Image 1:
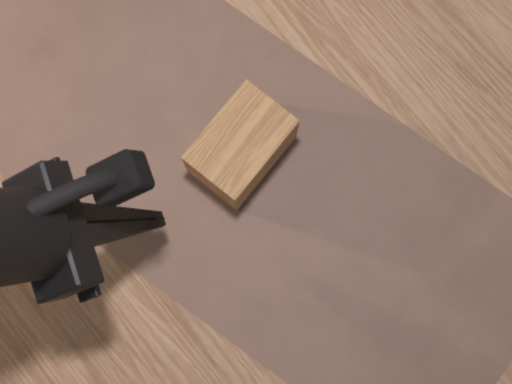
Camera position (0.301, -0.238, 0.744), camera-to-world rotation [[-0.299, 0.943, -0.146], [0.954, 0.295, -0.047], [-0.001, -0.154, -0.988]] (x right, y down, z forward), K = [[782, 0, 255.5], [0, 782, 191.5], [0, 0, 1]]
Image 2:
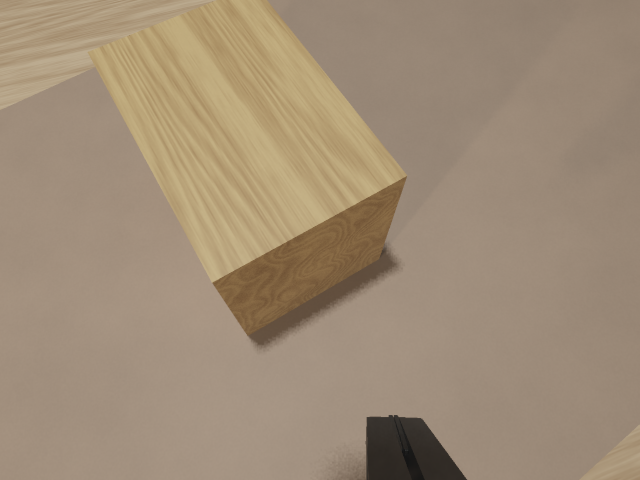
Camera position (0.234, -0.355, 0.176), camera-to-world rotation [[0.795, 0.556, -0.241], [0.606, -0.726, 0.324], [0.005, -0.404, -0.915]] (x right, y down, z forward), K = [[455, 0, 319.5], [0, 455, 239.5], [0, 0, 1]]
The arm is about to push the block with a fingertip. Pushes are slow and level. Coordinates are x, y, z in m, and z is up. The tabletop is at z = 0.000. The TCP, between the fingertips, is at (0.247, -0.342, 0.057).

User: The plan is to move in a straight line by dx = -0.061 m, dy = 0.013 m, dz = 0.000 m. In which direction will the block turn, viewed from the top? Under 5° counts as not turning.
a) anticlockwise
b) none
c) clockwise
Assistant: c

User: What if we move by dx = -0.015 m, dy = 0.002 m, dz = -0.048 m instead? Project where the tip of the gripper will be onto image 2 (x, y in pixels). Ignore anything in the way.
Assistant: (337, 396)

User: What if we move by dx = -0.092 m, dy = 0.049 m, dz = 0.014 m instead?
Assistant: (231, 80)

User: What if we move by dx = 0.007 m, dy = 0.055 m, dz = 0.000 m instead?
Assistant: (524, 271)

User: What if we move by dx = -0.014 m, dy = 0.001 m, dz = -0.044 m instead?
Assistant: (339, 401)

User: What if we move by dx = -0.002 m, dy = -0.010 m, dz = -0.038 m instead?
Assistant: (349, 452)
